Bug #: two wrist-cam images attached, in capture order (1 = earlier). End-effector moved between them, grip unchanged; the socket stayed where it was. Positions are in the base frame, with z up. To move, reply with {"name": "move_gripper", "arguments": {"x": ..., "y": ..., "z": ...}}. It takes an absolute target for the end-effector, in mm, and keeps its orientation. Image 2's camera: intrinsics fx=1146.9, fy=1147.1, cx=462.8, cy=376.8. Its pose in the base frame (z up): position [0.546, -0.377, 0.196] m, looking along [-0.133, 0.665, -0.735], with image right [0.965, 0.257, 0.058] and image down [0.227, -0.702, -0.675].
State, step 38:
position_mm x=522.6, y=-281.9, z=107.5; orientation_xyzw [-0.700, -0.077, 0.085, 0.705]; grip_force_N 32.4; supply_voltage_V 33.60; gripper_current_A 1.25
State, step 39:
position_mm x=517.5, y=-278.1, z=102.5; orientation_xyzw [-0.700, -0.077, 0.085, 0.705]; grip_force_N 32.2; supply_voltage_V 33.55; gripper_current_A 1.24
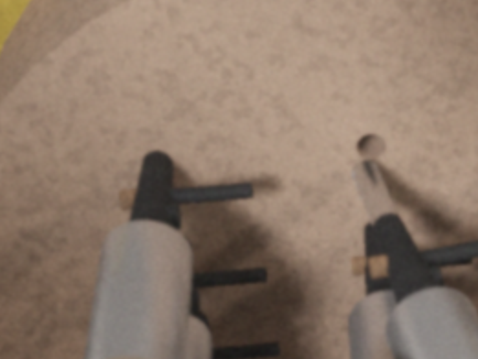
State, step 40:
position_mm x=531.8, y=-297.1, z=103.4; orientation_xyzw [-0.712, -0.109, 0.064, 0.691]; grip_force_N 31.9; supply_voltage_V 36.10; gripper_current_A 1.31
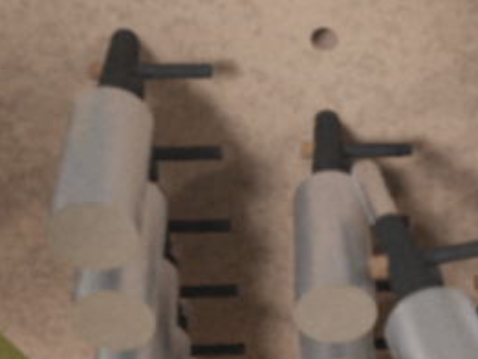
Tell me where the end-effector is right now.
x=531.8, y=-297.1, z=103.4
